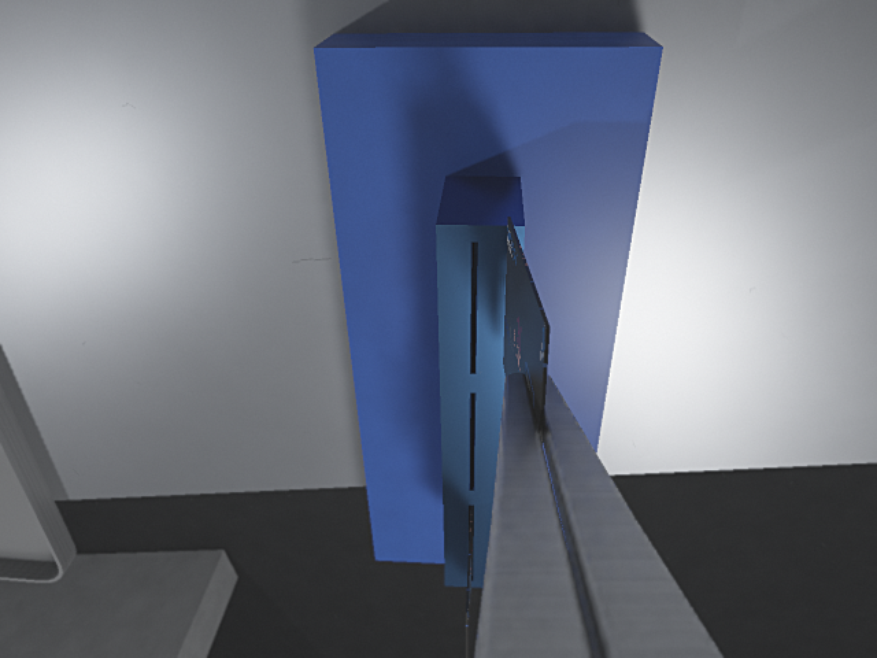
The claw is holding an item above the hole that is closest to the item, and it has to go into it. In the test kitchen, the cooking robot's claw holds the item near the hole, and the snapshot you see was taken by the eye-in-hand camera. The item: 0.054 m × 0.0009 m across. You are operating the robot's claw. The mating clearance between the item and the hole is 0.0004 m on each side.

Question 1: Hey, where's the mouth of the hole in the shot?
[473, 312]

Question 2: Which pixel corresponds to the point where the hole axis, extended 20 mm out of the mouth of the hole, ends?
[471, 344]

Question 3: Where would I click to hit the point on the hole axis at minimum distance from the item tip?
[473, 318]

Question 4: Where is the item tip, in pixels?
[506, 293]

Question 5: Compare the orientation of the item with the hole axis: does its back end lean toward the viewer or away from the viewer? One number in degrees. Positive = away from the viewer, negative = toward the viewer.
-8.2

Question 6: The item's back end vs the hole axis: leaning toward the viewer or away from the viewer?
Toward

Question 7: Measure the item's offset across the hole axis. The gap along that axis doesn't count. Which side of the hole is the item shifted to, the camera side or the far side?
The camera side, 10.3 mm.

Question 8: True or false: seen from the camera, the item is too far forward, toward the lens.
True

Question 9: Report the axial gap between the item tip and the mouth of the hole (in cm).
0.40 cm

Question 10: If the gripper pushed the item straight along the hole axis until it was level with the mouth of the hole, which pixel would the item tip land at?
[506, 288]
